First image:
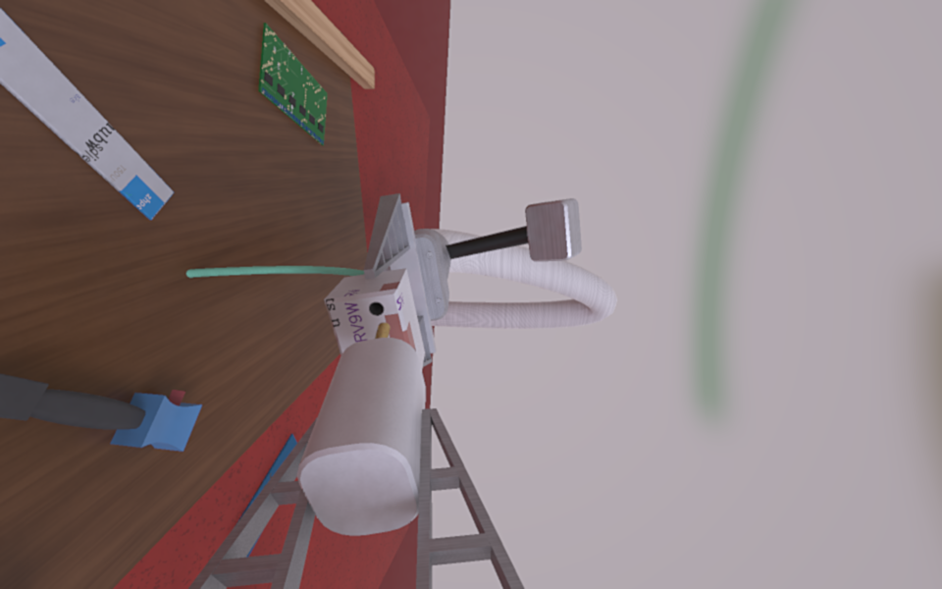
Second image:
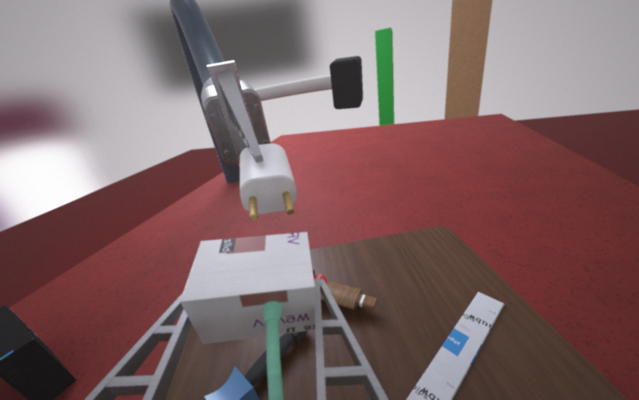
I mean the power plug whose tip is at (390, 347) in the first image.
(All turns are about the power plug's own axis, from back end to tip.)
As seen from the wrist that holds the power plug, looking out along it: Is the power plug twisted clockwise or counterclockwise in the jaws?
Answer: counterclockwise
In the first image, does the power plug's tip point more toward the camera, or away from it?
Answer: away
